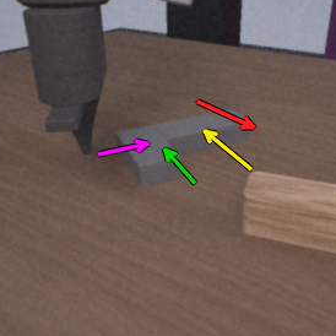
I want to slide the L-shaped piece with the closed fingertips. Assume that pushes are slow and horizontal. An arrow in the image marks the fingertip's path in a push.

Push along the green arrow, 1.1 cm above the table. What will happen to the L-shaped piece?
It slides, and turns clockwise by about 15° (seen from above).
